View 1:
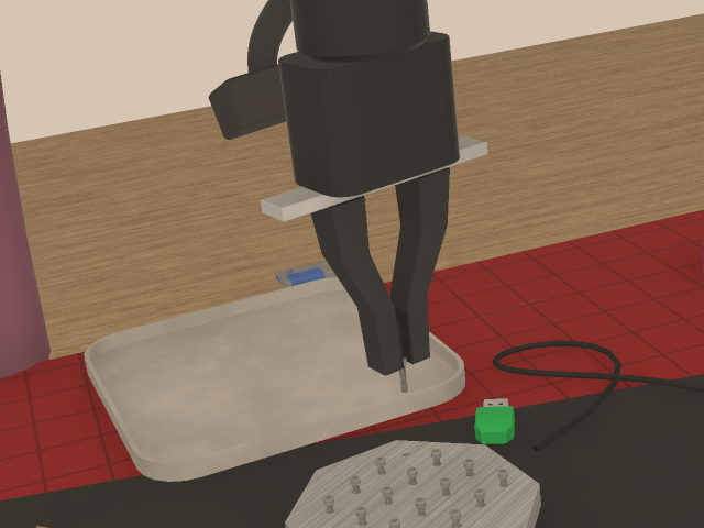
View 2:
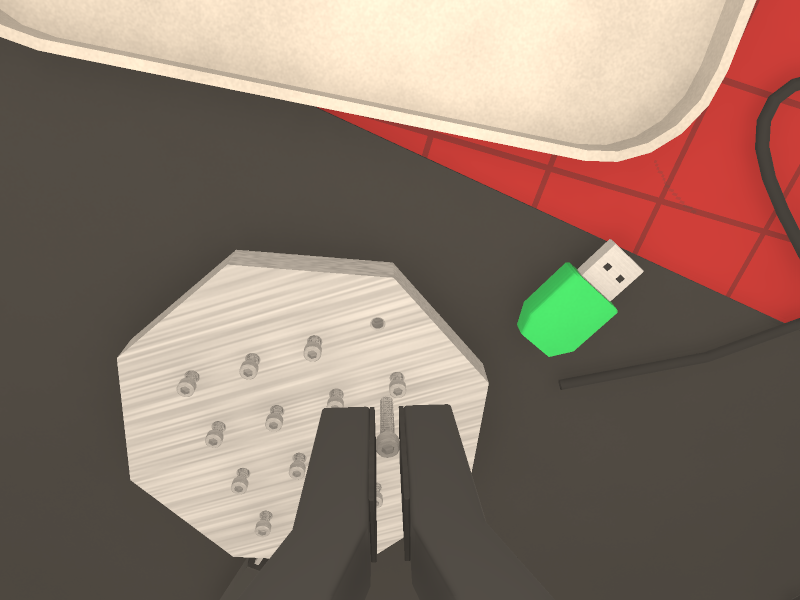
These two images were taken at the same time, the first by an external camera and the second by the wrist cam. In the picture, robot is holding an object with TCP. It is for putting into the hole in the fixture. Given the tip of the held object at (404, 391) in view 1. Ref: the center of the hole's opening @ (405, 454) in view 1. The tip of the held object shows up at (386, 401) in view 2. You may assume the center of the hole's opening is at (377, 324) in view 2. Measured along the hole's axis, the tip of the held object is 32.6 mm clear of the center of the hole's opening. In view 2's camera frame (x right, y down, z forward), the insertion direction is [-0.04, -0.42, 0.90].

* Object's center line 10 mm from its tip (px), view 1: (402, 371)
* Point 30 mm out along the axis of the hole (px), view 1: (399, 396)
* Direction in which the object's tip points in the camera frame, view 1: [0.11, 0.92, 0.37]
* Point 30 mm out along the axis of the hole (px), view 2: (377, 386)
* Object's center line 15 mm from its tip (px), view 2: (387, 445)
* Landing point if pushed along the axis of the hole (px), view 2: (384, 331)
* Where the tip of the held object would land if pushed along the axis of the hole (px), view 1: (411, 454)
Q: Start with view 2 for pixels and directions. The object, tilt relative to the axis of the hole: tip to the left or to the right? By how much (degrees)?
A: 0 deg
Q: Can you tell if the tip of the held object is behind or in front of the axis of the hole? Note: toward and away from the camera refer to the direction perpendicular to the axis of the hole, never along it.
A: Behind
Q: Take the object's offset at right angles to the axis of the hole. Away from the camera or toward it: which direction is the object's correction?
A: Toward the camera.
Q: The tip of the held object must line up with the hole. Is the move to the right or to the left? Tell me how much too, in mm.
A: Left, 2 mm
